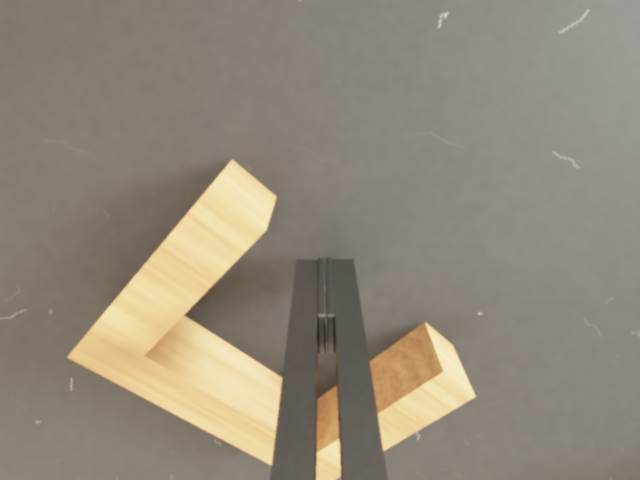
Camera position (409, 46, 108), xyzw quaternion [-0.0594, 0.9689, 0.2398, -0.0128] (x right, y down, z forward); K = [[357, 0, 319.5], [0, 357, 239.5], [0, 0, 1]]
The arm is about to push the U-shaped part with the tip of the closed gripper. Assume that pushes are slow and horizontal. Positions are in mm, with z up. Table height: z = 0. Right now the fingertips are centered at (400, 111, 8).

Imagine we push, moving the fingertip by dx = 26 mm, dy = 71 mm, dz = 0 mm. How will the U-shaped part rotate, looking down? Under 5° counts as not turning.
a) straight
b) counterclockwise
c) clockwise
a

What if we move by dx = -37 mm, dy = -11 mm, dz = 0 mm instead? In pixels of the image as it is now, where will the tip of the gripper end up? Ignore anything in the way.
(444, 257)

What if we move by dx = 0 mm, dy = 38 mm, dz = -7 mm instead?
(312, 343)
